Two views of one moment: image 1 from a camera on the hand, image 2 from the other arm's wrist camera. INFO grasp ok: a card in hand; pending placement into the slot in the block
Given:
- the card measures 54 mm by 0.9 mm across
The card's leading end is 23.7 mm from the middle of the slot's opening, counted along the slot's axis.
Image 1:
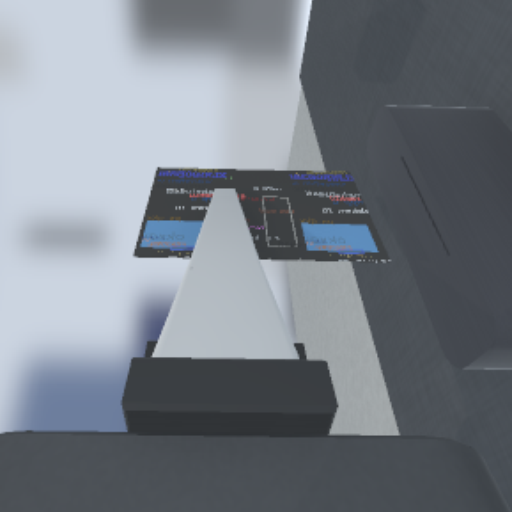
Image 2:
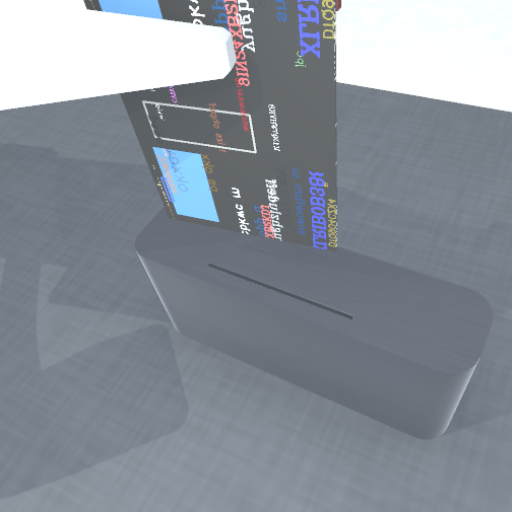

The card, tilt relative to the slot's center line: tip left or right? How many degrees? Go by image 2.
0°
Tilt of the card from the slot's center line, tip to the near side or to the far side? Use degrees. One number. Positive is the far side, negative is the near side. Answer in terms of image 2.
0
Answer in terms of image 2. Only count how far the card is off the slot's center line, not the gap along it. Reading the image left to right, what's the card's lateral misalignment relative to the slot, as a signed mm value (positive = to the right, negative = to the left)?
-5.0 mm
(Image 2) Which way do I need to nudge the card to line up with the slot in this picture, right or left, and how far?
Right, 5.0 mm
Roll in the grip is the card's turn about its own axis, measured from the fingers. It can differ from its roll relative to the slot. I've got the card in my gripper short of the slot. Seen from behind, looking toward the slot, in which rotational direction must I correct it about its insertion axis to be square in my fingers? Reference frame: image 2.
Counter-clockwise
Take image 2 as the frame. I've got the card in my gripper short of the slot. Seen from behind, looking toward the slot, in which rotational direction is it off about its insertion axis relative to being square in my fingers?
Clockwise
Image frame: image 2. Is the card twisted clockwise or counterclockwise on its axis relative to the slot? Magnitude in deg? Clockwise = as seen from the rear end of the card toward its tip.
9° counterclockwise
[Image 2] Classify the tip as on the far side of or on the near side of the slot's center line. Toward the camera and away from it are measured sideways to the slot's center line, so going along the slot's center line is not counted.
Far side
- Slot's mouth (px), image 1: [422, 200]
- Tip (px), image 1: [367, 210]
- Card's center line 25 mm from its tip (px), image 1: [303, 209]
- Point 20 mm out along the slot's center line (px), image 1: [372, 198]
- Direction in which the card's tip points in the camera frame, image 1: [1.00, 0.02, 0.01]
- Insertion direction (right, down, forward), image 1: [1.00, 0.02, 0.01]
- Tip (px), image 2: [249, 233]
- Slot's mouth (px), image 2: [276, 289]
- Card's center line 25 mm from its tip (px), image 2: [234, 165]
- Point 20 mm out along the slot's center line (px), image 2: [269, 248]
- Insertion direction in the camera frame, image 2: [0.10, 0.58, 0.81]
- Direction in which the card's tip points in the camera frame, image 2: [0.10, 0.58, 0.81]
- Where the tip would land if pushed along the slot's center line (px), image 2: [259, 282]
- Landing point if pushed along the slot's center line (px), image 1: [427, 212]
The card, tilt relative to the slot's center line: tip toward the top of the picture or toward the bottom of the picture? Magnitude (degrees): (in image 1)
0°
